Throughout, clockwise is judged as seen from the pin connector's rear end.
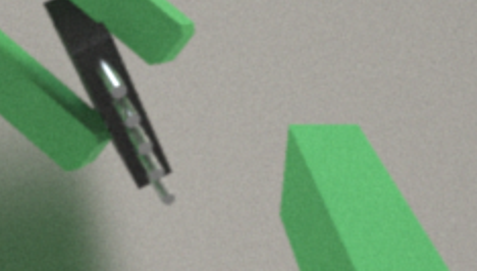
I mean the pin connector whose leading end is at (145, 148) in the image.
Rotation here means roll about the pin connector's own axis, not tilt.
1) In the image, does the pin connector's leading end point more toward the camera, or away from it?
Toward
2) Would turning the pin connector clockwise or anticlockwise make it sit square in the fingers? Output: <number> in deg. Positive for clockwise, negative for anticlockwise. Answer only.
30
